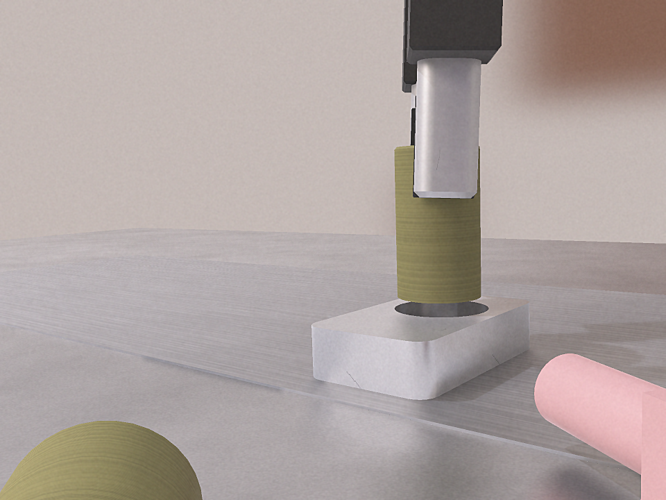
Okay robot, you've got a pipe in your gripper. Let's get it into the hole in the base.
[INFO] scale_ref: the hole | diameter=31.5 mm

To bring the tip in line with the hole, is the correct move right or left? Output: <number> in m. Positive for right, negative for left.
0.0007

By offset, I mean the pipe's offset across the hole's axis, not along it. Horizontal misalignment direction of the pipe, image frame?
left

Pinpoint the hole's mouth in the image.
(441, 307)

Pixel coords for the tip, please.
(438, 295)

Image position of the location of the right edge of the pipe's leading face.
(481, 295)

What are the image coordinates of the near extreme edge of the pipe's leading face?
(438, 303)

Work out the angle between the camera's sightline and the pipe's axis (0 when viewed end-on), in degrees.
80°

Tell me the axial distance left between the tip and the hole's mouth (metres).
0.0042 m

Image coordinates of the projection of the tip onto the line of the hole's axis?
(440, 295)

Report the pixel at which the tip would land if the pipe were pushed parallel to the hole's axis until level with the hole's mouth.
(439, 307)

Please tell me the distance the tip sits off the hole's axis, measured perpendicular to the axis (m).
0.0007 m
